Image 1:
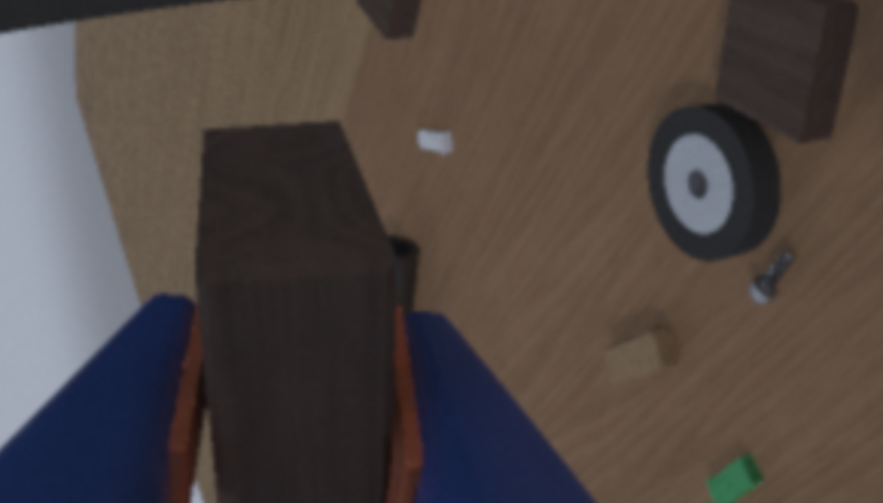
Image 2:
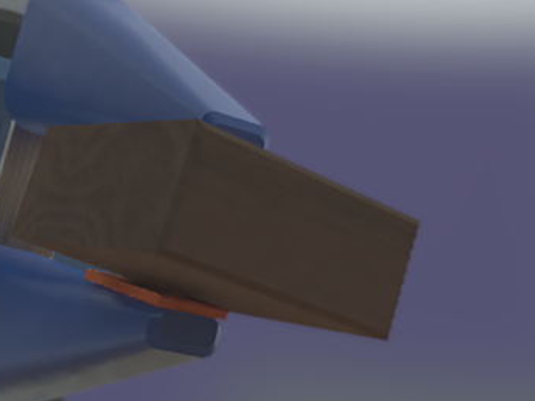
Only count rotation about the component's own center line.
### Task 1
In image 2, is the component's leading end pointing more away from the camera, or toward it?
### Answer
Toward
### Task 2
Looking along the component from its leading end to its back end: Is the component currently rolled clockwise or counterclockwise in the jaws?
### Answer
Clockwise
